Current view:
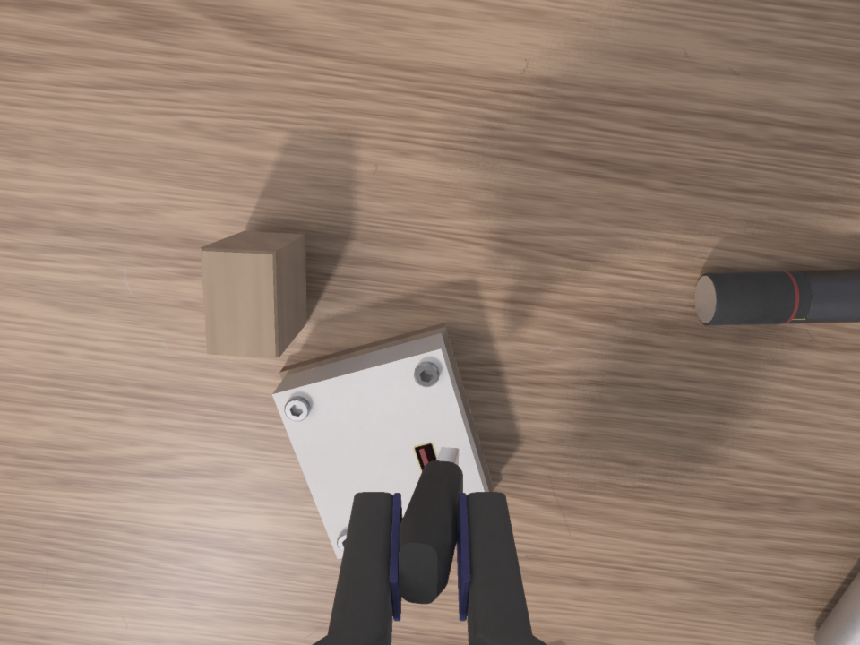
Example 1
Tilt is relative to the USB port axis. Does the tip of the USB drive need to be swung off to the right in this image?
No.
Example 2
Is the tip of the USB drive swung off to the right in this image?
Yes.
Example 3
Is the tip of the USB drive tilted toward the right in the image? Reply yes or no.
yes
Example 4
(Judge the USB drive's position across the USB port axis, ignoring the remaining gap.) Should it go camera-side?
No.
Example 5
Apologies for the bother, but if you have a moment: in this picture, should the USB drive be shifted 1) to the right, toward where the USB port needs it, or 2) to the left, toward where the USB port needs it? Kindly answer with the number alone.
2
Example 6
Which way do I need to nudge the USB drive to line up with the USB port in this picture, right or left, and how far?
Left, 5 mm
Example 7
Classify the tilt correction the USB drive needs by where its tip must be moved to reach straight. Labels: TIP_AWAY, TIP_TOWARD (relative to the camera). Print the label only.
TIP_TOWARD
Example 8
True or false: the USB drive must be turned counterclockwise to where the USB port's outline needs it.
True
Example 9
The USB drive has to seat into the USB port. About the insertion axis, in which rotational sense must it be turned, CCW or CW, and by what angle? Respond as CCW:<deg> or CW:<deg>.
CCW:16.4
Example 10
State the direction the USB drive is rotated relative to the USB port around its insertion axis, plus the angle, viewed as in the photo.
clockwise, 16.4°
